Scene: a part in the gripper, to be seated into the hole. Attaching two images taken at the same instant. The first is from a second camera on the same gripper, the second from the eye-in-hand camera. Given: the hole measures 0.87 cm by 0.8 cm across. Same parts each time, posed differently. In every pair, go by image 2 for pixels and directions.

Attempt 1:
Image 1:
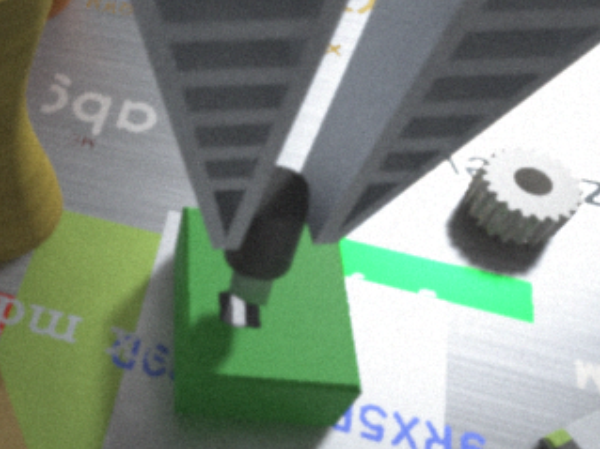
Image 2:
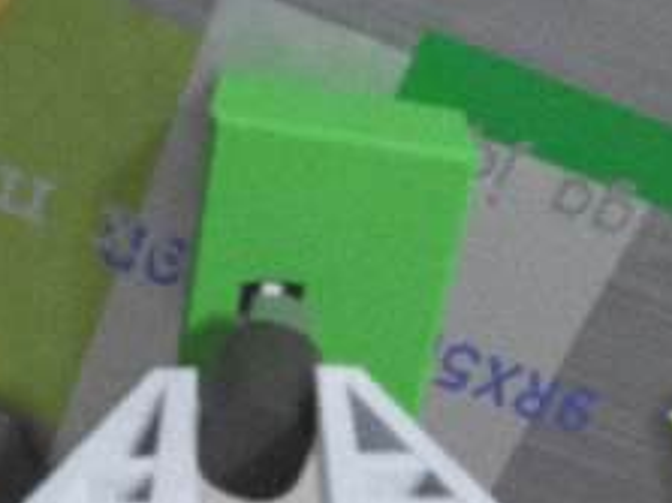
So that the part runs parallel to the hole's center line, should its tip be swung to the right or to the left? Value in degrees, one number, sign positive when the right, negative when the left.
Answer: -3

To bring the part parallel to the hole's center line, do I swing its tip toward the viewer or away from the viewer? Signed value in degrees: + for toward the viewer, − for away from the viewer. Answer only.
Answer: 0

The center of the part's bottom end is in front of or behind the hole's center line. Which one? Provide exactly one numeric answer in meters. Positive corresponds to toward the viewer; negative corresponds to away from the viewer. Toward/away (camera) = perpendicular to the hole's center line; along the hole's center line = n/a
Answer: 0.0014

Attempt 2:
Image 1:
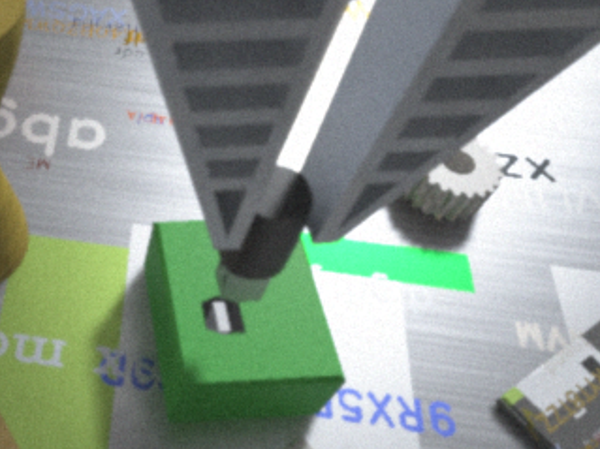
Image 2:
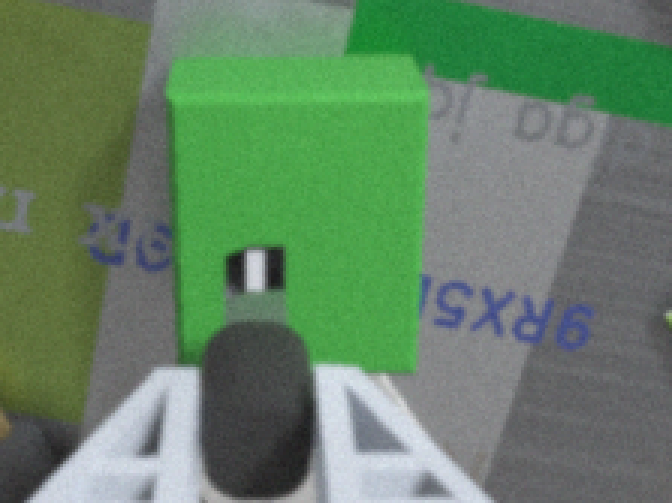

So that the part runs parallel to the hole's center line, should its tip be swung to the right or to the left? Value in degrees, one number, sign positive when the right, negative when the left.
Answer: 0

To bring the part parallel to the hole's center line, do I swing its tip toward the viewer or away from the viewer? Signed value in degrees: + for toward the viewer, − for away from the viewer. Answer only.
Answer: 0

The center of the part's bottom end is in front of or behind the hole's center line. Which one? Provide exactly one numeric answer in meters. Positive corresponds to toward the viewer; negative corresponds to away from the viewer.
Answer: 0.0000

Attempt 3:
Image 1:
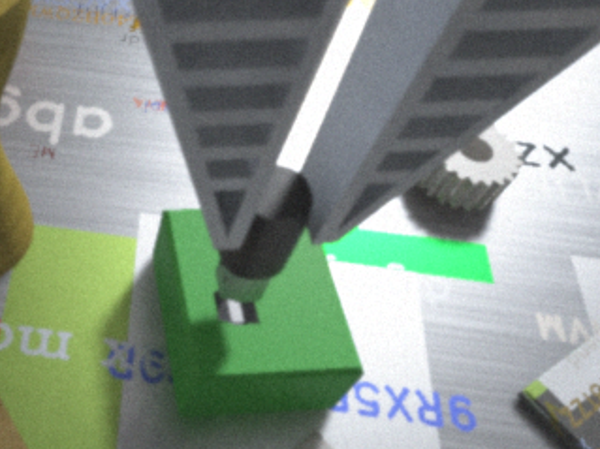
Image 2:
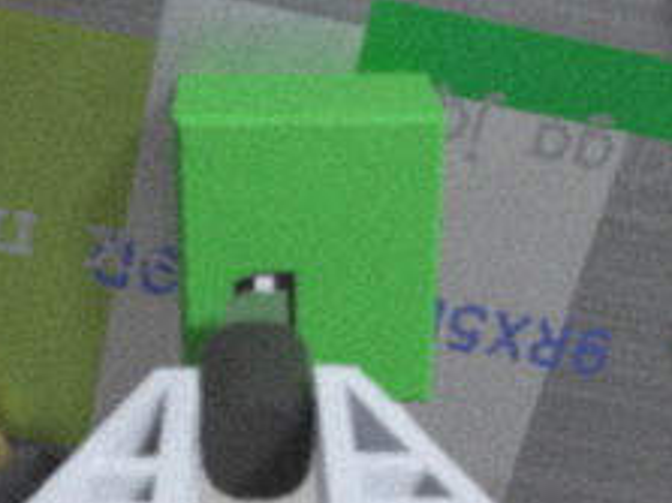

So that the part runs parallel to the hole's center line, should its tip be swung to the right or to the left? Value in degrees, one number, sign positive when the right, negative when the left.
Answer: 0

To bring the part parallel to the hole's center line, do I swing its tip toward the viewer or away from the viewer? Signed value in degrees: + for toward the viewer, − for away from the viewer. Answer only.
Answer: 0

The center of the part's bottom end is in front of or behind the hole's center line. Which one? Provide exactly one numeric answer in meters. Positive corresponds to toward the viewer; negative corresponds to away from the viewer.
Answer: 0.0010

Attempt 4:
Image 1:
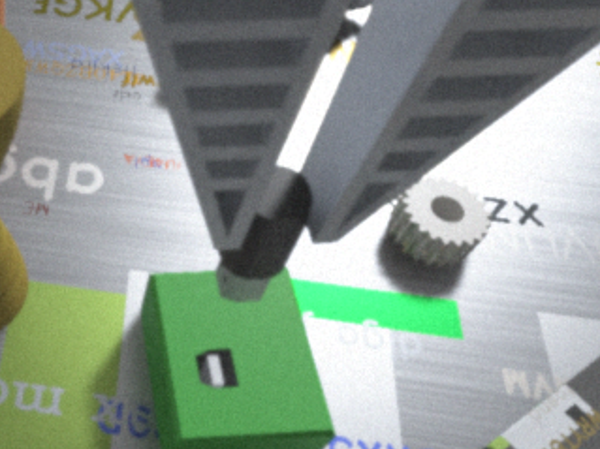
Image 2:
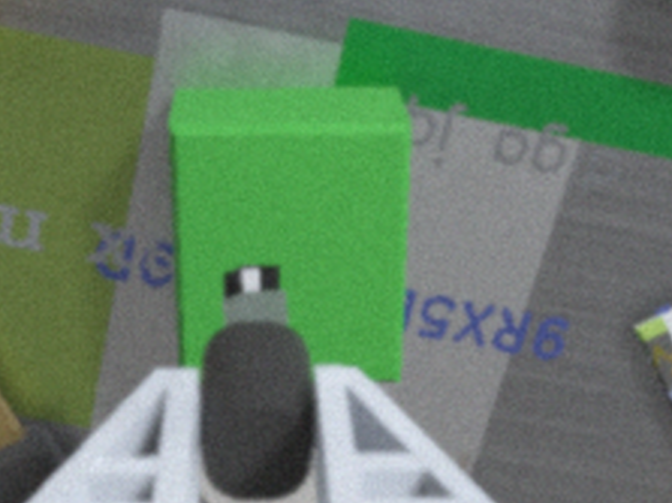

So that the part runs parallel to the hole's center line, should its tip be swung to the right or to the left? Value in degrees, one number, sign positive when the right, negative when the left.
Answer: 0

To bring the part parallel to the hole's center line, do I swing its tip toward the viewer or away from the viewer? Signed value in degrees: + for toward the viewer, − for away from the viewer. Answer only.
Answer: 0

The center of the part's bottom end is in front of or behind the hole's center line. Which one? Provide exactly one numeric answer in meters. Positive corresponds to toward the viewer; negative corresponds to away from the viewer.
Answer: 0.0072

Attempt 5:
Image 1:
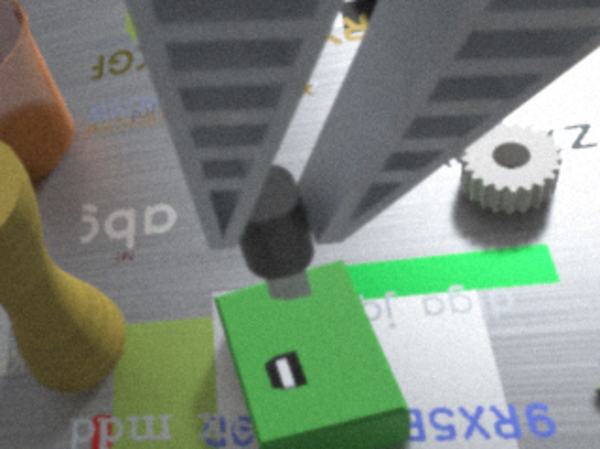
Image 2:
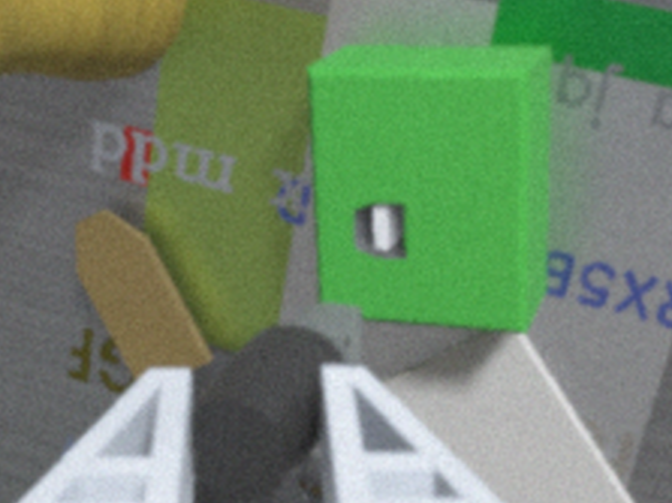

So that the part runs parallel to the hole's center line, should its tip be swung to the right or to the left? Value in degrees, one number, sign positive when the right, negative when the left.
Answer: 0

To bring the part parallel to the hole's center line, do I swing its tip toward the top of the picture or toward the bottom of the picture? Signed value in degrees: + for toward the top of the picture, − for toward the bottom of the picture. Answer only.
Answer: 0

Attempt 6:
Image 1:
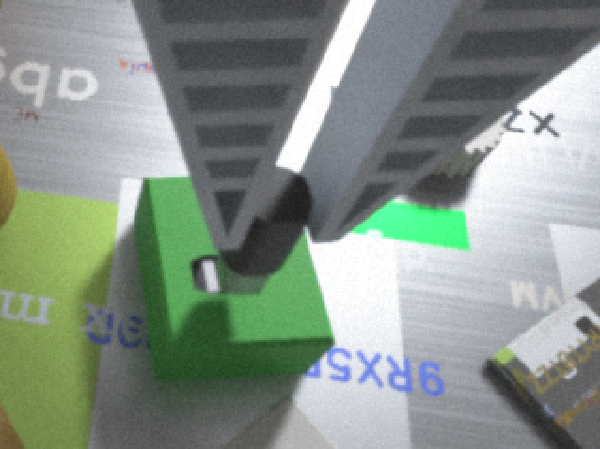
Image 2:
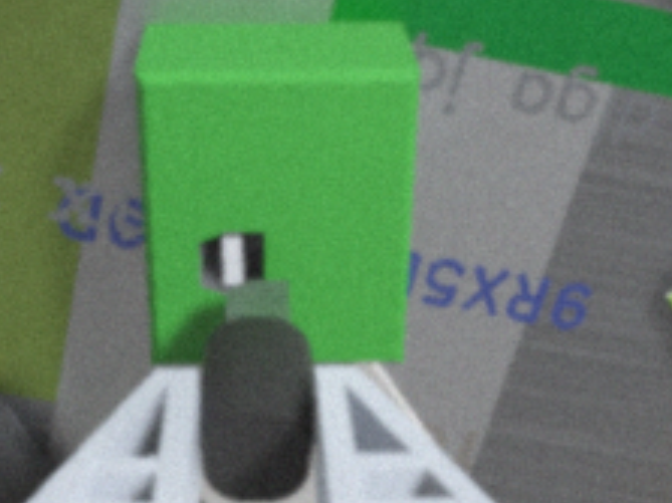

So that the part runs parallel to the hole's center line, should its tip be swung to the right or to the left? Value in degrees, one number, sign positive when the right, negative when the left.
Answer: -1

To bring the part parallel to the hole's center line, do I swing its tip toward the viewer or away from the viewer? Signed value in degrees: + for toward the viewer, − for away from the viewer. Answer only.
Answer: 1

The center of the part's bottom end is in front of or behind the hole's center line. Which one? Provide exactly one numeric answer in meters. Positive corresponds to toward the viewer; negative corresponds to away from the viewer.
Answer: -0.0032
